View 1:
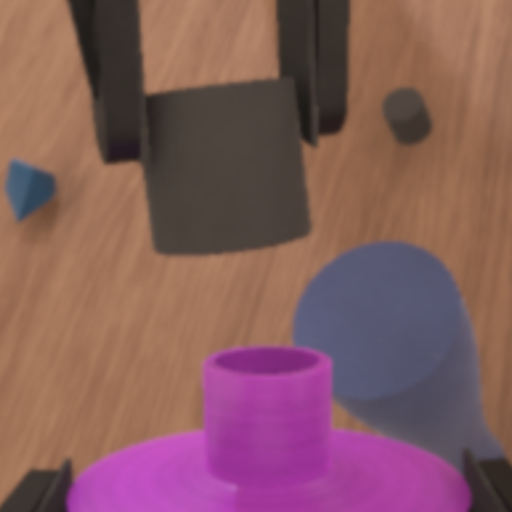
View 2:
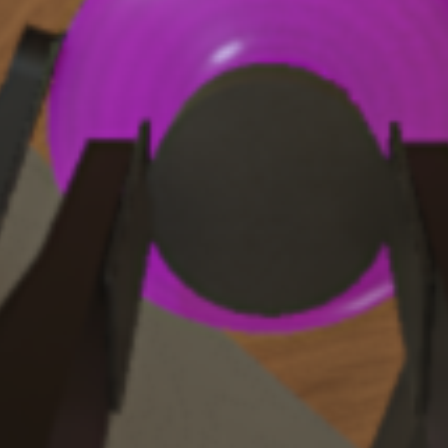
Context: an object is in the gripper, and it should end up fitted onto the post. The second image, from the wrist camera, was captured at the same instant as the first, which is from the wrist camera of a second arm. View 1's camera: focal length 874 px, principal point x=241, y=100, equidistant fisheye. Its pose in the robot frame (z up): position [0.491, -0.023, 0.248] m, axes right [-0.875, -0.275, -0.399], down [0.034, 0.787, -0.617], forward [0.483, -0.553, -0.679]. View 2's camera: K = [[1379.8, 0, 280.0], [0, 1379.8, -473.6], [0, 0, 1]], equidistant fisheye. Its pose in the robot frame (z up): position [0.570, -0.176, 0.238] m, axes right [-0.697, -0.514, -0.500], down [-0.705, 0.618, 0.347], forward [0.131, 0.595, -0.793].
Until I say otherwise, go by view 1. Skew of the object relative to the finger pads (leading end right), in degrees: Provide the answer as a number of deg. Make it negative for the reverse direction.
0
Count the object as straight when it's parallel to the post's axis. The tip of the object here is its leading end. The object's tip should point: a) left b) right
a
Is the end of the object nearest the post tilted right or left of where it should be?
right
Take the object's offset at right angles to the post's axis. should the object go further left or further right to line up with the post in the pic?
further right
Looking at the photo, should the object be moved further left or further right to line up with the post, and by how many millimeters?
Further right, 4 mm
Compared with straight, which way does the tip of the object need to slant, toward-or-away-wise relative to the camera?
Toward the camera
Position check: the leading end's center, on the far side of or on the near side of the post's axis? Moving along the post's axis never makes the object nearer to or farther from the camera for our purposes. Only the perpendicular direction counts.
near side
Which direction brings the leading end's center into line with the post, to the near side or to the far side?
far side
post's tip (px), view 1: x=267, y=360
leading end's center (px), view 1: x=232, y=240
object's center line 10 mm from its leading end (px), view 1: x=222, y=161
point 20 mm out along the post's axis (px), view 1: x=265, y=203
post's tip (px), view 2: x=293, y=144
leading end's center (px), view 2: x=269, y=164
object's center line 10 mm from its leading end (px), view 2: x=269, y=182
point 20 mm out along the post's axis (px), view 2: x=321, y=175
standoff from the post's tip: 15 mm
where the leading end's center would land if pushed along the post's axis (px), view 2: x=252, y=141
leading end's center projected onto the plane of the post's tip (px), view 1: x=234, y=362
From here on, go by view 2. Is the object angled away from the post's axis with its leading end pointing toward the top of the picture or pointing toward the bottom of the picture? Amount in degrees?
0°
